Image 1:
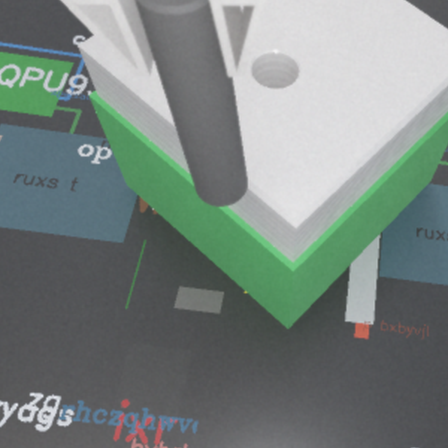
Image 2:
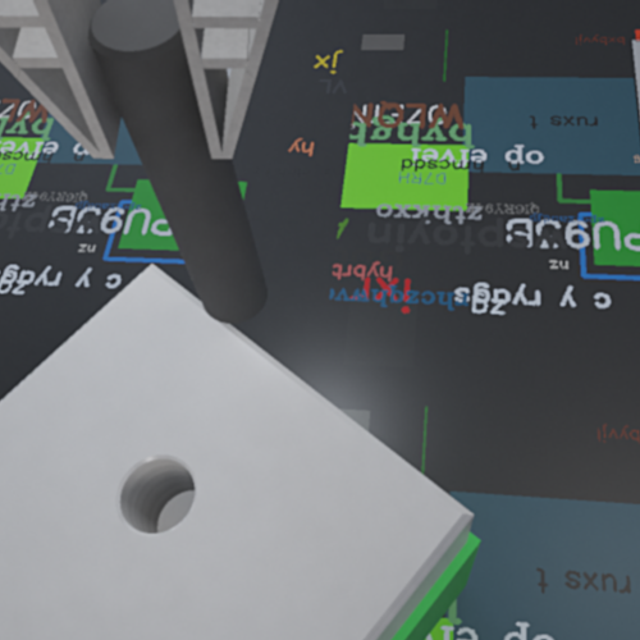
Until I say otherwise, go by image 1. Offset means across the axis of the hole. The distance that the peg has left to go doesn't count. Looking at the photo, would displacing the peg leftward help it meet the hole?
No
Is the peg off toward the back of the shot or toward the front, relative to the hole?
Toward the front
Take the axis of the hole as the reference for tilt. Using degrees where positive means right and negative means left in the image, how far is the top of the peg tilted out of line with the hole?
-2°
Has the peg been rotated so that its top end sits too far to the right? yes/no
no
